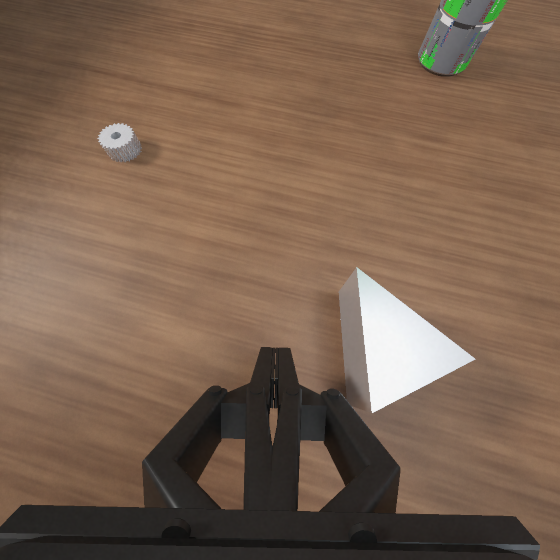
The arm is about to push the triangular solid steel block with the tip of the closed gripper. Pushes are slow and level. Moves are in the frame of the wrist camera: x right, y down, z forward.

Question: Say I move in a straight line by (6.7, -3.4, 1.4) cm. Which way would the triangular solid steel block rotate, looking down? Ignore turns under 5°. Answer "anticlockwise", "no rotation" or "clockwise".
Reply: clockwise

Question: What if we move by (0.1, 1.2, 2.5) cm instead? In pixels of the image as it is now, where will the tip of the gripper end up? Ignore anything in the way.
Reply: (278, 365)

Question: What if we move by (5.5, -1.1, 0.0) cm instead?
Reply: (375, 339)

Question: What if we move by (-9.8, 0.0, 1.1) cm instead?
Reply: (110, 353)
